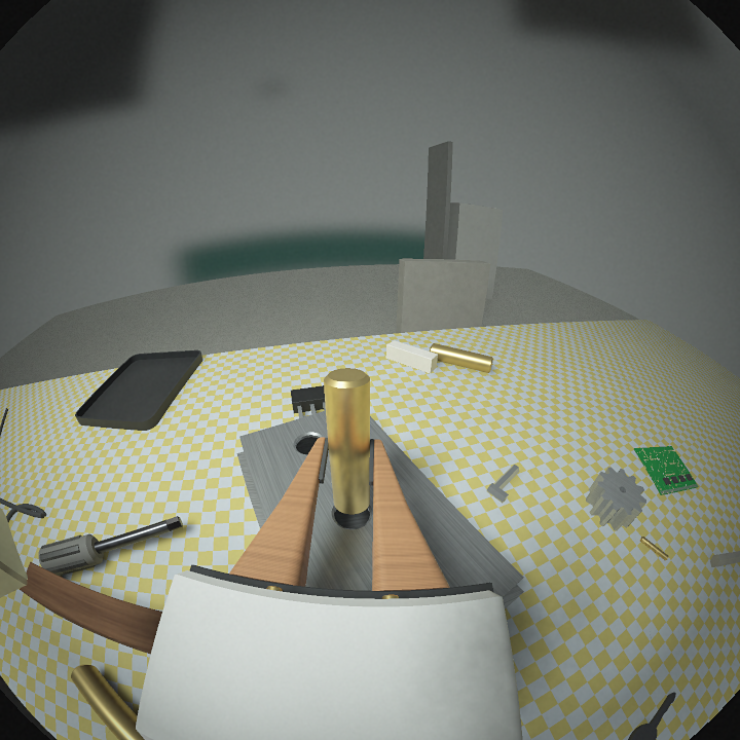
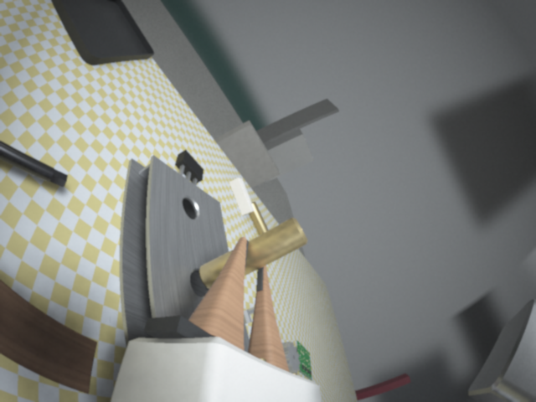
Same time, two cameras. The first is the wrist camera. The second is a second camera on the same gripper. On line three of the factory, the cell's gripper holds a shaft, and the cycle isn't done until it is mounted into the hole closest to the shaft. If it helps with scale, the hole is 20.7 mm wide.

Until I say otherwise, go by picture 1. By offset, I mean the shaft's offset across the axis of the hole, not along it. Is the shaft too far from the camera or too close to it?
Too far from the camera, by 2.9 mm.
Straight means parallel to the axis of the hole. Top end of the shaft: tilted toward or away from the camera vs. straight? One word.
away
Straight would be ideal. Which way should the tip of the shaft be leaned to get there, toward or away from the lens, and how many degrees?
Away from the lens, 10°
